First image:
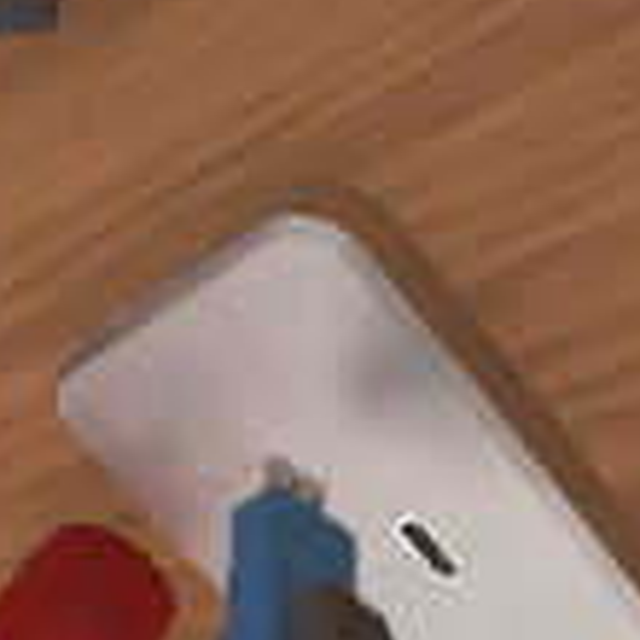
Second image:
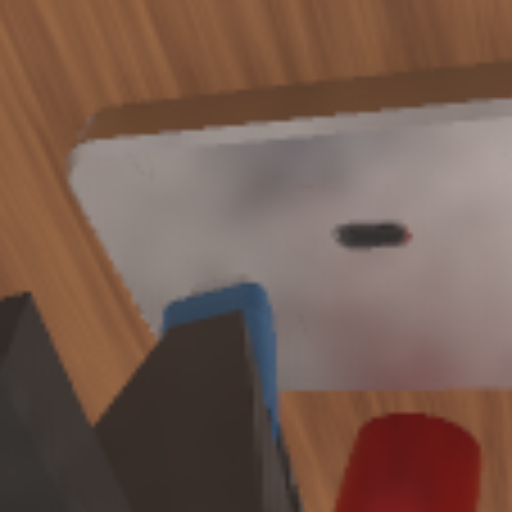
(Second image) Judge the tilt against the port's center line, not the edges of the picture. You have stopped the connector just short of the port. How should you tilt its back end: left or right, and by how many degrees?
Left, 10.1°
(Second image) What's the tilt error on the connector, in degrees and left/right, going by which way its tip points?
10.1° left
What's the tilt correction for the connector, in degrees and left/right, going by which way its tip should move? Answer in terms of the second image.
10.1° right
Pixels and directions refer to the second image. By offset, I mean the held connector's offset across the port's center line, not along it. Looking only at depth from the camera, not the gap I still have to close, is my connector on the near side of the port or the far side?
It's on the far side.
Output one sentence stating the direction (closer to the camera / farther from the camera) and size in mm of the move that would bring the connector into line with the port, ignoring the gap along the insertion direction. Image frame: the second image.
Move it 9 mm closer to the camera.
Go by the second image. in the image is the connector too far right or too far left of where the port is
too far left
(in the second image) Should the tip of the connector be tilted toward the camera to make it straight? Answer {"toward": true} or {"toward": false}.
{"toward": true}
